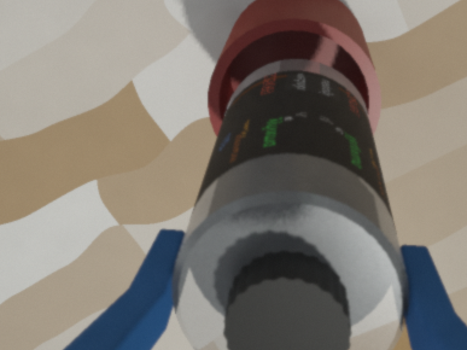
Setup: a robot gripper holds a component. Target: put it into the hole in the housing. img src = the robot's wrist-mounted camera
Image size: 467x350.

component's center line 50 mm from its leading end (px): (293, 178)
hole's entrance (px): (293, 103)
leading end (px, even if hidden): (296, 127)
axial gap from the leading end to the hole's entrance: 19 mm
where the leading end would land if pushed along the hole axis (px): (296, 111)
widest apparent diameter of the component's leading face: 134 px
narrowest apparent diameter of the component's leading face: 124 px
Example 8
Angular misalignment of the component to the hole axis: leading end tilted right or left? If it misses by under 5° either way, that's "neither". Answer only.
neither
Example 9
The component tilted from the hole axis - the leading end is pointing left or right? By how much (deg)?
0°
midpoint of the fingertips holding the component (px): (290, 257)
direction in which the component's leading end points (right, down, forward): [0.11, -0.31, 0.94]
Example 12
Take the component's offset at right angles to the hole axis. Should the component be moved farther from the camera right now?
No
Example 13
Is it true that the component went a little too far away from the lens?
Yes
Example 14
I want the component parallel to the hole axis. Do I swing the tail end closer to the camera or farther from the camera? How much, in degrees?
0°
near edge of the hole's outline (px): (297, 30)
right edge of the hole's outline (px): (369, 107)
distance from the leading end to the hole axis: 4 mm
